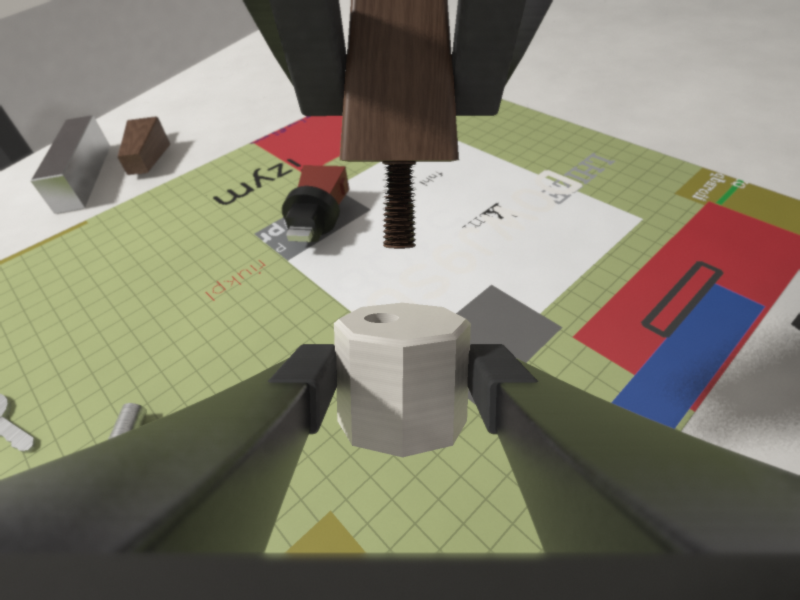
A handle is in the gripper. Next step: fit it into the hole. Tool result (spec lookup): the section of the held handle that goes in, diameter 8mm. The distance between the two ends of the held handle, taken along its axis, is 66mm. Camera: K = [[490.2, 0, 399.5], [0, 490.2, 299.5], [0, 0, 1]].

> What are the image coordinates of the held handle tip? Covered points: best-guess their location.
(399,246)
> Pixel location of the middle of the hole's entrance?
(381,317)
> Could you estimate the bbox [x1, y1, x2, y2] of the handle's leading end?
[383, 244, 415, 249]
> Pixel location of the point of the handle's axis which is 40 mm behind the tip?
(399,59)
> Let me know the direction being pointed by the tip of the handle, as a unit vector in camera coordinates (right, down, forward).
[0.00, 0.97, 0.25]
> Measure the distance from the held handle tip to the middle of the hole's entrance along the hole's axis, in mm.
18.2 mm
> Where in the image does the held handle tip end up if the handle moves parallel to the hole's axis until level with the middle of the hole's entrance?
(399,321)
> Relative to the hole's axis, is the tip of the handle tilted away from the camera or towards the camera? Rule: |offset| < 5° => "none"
none
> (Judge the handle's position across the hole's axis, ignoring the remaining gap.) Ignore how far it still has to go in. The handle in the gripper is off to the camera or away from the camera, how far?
To the camera, 2.9 mm.
